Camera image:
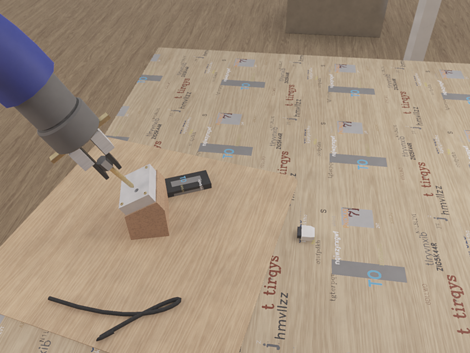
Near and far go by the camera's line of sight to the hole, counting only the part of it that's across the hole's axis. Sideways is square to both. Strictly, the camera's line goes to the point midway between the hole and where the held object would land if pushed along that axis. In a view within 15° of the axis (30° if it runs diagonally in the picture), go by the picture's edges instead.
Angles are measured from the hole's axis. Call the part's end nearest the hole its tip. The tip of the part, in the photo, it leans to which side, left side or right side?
right

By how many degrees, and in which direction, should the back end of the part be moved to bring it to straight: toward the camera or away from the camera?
6°, away from the camera

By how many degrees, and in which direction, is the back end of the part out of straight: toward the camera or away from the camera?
6°, toward the camera

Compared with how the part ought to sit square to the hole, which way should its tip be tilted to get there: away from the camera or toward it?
Toward it
